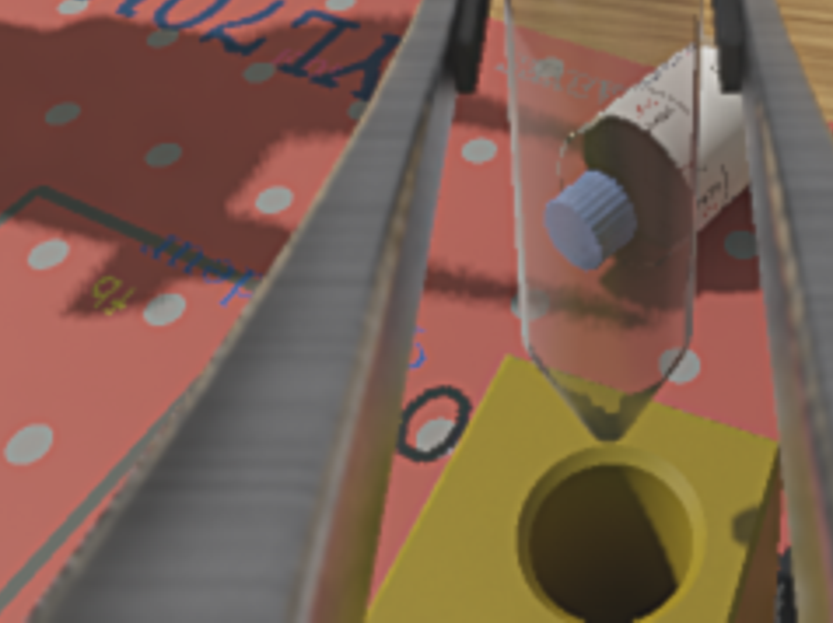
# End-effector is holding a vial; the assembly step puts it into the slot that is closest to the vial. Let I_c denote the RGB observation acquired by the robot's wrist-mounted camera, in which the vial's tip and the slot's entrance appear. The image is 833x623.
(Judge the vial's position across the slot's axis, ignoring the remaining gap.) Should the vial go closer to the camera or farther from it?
Closer

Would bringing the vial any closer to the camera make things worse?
No
